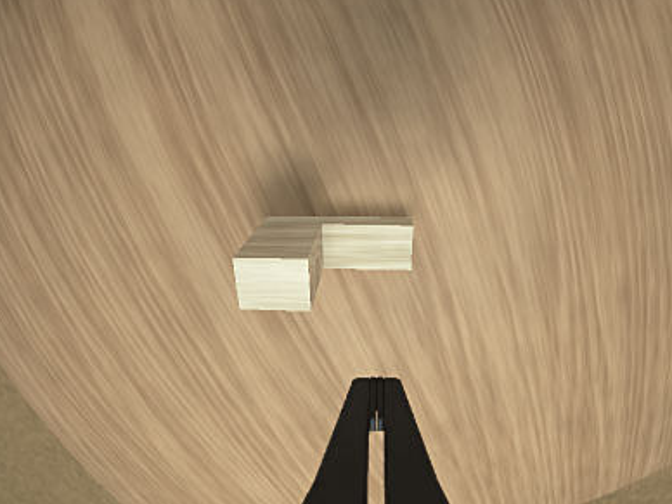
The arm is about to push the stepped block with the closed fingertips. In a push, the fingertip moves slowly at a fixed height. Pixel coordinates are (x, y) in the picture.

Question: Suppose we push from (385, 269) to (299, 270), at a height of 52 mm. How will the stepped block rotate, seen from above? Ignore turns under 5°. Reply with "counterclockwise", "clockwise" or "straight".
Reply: straight
